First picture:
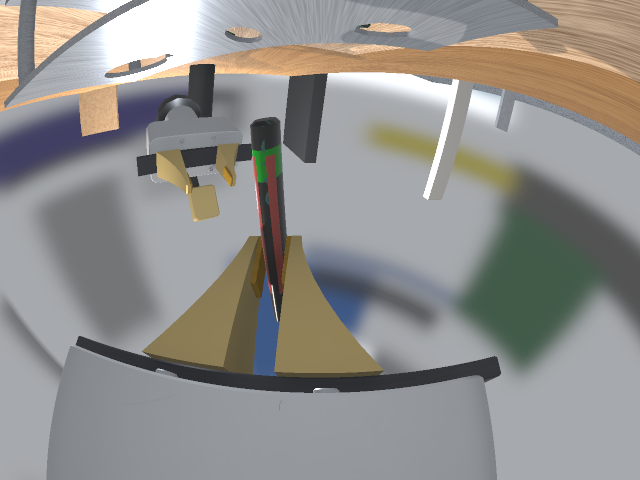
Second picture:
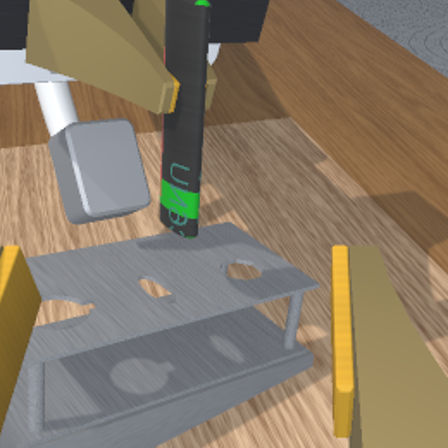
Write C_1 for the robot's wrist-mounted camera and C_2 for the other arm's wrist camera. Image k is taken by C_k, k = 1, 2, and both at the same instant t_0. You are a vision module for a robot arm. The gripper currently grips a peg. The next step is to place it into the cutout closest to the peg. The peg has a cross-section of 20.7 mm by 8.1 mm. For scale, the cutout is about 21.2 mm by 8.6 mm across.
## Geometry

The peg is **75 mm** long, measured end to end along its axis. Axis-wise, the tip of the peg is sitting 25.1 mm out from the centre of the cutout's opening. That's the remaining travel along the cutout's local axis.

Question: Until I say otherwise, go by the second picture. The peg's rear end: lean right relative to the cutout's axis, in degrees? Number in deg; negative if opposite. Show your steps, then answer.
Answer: Tip at [178, 228]
50 mm back along its center line: [184, 79]
If it were straight, that would be at [191, 80]
The difference has a component of 7.3 px left
At about 3.33 px/mm, that's 7.3 / 3.33 = 2.2 mm
Its rear end leans asin(2.2 / 50) = 3° that way, so its tip points right
Answer: -3

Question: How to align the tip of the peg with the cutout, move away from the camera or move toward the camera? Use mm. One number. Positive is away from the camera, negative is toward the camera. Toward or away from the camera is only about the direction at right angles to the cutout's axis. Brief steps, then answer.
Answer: The second picture: tip at [178, 228], cutout at [156, 288]
The first picture: tip at [265, 118], cutout at [245, 35]
Let g be the gap along the axis, d the offset away from the second picture's camera, and s the offset to the right in the second picture
s ≈ 5.3 mm
In the second picture it looks 20.5 mm out along the axis: 0.87 g + 0.49 d - 0.01 s = 20.5
In the first picture it looks 25.3 mm out along the axis: 0.97 g - 0.23 d + 0.08 s = 25.3
Solving: g = 25.0 mm, d = -2.5 mm
Answer: 2.5

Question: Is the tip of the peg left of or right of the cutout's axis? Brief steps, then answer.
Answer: Tip at [178, 228], cutout at [156, 288]
Gap along the axis ≈ 25.1 mm
Pushed straight in, it lands at [172, 293]
Its miss has a component of 15.4 px right
Scale that way ≈ 2.91 px/mm
Offset = 15.4 / 2.91 = 5.3 mm
Answer: Right

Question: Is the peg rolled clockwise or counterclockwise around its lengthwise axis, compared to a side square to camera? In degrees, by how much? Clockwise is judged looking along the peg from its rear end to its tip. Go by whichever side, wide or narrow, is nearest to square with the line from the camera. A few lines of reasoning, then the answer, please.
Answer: Across its tip, its midline runs from [170, 230] to [185, 227]
Square to the camera, that would run from [169, 228] to [186, 229]
So it's rolled about 33° counterclockwise
Answer: Counterclockwise, 33 degrees
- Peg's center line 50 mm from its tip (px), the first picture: [277, 259]
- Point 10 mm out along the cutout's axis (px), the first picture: [247, 69]
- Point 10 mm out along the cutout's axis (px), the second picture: [159, 263]
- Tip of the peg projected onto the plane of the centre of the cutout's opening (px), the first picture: [260, 37]
